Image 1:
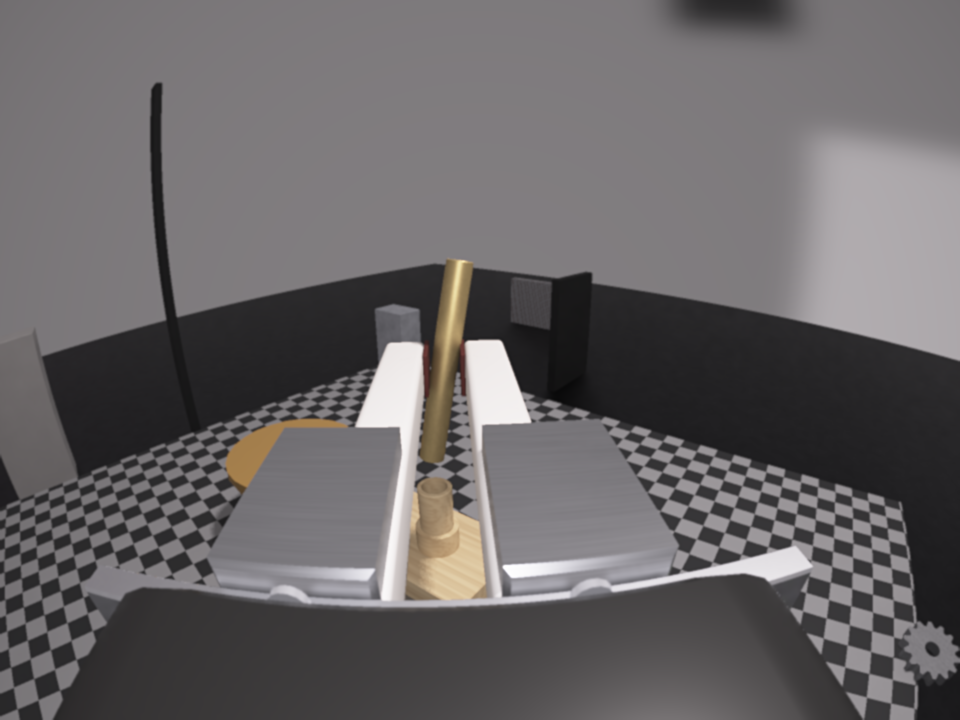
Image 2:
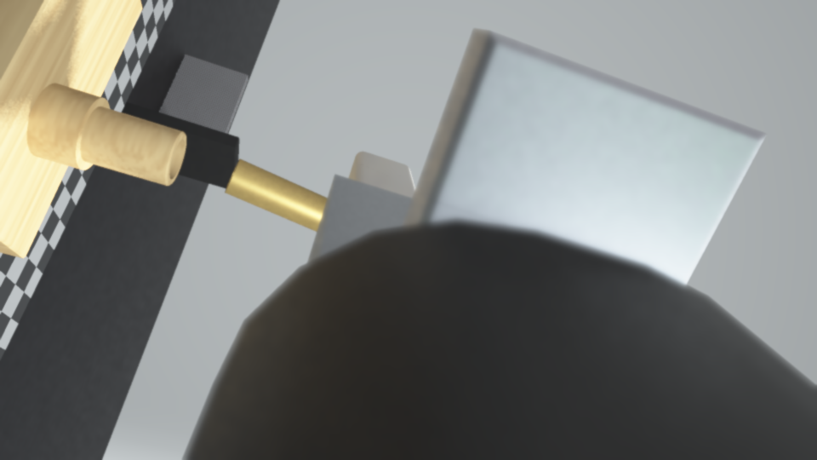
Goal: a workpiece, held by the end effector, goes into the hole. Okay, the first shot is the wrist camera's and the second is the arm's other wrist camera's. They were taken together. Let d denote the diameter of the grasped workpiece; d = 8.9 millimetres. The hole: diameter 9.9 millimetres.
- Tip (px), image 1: (431, 457)
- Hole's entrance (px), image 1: (434, 486)
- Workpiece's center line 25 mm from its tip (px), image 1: (440, 391)
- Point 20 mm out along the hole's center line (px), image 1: (431, 440)
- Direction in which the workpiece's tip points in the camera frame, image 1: [-0.16, 0.96, 0.22]
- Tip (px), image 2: (232, 175)
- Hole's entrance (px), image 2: (177, 159)
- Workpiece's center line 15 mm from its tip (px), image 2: (290, 201)
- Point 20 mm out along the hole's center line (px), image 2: (260, 184)
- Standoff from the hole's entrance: 13 mm
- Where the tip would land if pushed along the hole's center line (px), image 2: (177, 158)
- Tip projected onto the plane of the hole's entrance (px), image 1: (433, 486)

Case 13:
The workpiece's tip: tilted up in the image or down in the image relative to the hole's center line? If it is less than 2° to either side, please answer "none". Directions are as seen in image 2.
Up

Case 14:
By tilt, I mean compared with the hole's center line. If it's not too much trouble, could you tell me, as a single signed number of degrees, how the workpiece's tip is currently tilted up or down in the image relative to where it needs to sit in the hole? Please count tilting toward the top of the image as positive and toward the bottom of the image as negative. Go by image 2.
+7°

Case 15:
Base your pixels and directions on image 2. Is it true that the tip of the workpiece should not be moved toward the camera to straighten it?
Yes

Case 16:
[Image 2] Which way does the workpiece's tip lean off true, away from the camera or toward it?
Toward

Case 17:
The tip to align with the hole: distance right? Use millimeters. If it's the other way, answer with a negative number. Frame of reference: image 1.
0

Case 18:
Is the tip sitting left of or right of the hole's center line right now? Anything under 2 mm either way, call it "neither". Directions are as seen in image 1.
neither

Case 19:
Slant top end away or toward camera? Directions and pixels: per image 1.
toward

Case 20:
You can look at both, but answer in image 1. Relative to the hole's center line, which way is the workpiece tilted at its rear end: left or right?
Right

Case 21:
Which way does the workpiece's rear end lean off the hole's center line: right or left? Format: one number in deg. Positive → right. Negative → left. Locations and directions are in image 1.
+10
